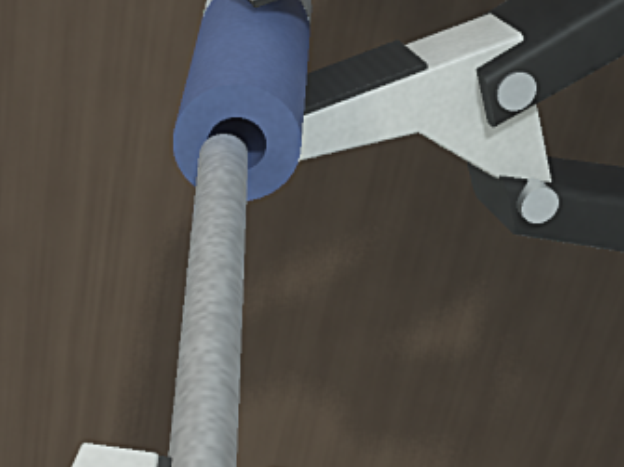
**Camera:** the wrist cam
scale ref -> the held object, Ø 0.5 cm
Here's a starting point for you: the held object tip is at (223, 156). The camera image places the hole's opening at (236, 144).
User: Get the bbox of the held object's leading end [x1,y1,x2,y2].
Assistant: [199, 134, 248, 178]

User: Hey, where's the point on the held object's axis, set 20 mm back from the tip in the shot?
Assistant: (216, 256)

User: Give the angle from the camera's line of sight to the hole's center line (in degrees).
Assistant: 26°

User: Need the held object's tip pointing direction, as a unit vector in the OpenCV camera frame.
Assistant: [0.12, -0.58, 0.81]

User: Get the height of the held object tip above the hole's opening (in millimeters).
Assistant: 2.4 mm

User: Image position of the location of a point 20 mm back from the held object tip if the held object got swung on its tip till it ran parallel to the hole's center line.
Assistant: (206, 254)

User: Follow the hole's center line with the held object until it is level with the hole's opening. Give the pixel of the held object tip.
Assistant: (225, 146)

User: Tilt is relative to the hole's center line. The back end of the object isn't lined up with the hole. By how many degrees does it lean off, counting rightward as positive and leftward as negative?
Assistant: +3°

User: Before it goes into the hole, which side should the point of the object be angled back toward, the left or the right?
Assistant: It should be angled back toward the right.
